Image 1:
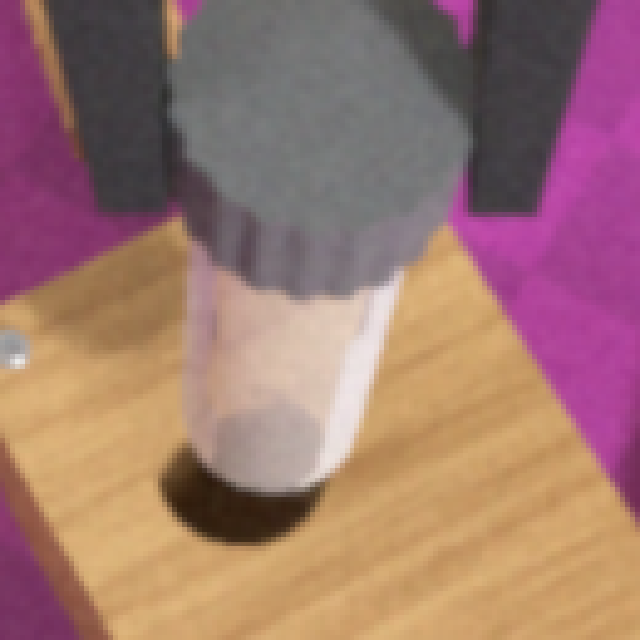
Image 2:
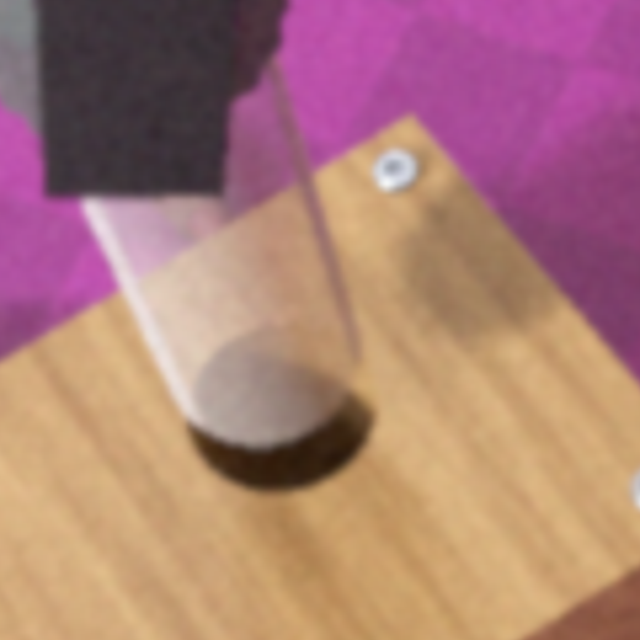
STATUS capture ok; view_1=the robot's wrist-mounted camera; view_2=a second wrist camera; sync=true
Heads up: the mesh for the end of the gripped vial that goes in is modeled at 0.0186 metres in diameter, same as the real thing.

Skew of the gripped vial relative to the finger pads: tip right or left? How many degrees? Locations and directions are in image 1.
left, 4°

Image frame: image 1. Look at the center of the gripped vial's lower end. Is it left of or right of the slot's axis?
right

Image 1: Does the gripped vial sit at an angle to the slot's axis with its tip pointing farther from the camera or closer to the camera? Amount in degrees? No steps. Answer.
farther, 3°

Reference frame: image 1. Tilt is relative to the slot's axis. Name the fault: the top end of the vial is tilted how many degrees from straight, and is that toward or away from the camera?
3 degrees toward the camera

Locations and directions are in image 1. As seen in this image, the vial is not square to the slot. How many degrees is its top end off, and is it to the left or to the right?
4 degrees, to the right

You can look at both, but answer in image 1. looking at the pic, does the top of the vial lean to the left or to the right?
right
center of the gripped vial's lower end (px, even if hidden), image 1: (270, 409)
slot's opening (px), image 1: (242, 463)
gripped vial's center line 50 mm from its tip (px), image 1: (304, 208)
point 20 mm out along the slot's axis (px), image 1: (238, 395)
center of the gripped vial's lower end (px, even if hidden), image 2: (265, 359)
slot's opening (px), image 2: (281, 407)
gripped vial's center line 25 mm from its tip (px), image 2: (217, 232)
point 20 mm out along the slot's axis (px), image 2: (255, 305)
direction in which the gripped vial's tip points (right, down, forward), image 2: [0.22, 0.37, 0.90]
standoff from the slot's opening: 15.5 mm
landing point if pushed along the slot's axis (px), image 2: (285, 435)
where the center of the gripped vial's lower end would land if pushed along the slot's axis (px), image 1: (271, 462)

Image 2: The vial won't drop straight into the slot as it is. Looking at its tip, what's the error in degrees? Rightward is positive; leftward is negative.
+3°

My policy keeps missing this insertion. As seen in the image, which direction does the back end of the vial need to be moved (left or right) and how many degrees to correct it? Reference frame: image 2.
Right, 3 degrees
